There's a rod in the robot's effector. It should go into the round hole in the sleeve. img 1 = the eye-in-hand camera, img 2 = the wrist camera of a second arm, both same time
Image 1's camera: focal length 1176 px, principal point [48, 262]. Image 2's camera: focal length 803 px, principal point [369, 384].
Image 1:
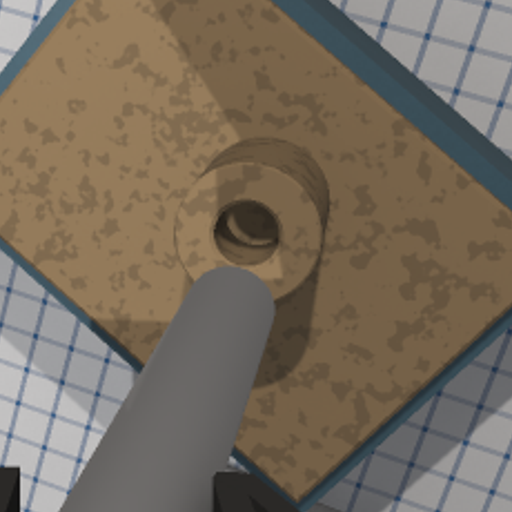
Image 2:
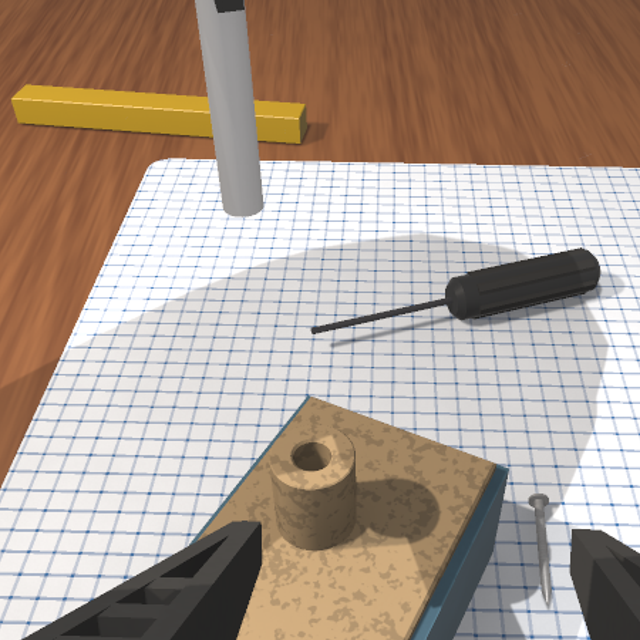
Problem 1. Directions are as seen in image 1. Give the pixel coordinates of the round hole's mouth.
[246, 235]

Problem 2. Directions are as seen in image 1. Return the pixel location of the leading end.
[230, 308]

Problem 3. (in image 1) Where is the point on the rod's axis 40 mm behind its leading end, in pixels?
[151, 484]

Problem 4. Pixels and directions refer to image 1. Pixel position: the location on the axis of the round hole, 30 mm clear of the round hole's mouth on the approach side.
[220, 286]

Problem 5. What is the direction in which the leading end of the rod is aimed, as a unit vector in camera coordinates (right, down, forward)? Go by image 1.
[0.27, -0.25, 0.93]

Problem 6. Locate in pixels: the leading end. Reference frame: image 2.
[243, 206]

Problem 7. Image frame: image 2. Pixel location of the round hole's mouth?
[312, 454]

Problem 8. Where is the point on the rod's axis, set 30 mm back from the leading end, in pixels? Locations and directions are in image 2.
[227, 63]

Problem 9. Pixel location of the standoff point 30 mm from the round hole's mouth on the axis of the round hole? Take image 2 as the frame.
[307, 373]

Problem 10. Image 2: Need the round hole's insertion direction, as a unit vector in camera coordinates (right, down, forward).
[-0.01, 0.73, 0.69]

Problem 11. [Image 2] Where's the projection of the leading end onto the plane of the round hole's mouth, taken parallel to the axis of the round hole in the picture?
[270, 443]

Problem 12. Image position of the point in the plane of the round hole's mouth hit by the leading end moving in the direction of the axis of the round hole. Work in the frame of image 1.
[291, 172]

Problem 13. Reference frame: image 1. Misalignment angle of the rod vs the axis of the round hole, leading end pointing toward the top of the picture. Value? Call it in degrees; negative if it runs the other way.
0

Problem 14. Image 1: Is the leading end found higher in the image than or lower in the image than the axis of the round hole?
higher

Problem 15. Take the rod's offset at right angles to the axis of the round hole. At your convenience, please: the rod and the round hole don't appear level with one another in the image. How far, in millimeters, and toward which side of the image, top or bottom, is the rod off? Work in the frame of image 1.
Toward the top, 10 mm

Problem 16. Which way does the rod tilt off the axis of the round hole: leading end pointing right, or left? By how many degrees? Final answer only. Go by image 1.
0°

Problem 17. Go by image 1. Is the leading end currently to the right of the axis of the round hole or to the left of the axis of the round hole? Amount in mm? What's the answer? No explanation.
right, 6 mm

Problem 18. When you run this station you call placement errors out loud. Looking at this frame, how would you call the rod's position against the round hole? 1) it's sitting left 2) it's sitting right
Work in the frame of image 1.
2
